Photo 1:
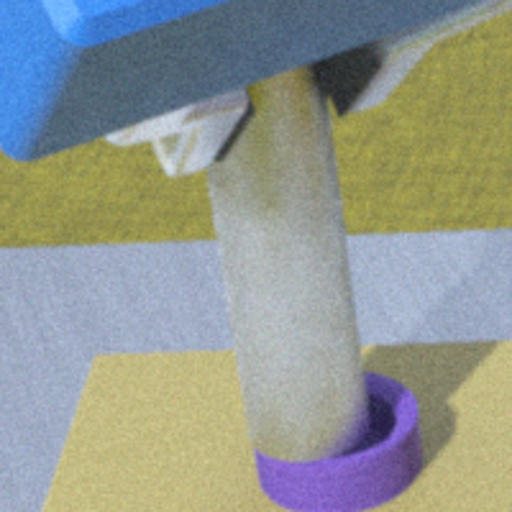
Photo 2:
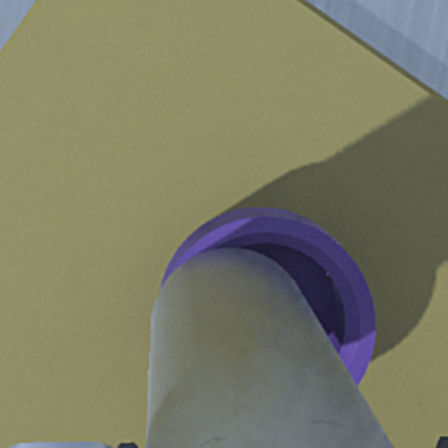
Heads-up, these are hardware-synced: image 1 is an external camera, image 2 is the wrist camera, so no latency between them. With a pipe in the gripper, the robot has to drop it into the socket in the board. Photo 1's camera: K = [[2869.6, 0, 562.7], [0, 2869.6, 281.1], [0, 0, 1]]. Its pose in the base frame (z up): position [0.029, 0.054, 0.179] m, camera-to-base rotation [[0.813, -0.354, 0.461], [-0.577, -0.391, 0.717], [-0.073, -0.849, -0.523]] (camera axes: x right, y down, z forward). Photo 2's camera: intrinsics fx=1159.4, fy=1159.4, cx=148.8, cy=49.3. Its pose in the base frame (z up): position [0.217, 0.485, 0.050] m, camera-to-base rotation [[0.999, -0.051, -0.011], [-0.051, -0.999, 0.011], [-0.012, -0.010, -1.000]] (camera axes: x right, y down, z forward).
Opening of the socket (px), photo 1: [334, 417]
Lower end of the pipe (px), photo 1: [309, 426]
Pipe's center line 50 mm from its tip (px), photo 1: [274, 190]
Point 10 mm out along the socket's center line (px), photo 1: [327, 371]
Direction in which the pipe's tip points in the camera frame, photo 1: [0.07, 0.85, 0.52]
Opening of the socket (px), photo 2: [266, 325]
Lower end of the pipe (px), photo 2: [229, 326]
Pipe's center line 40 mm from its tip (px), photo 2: [251, 412]
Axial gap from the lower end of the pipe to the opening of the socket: 0.1 mm
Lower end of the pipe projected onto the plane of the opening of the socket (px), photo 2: [229, 326]
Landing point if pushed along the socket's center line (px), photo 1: [309, 427]
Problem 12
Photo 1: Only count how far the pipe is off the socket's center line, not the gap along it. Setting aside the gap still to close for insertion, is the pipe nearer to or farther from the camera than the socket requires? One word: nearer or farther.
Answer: nearer
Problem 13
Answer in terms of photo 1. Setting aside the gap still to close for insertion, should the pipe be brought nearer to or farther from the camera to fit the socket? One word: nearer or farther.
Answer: farther
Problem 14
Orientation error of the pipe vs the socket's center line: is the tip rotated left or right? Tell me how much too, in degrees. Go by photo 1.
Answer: 0.0°
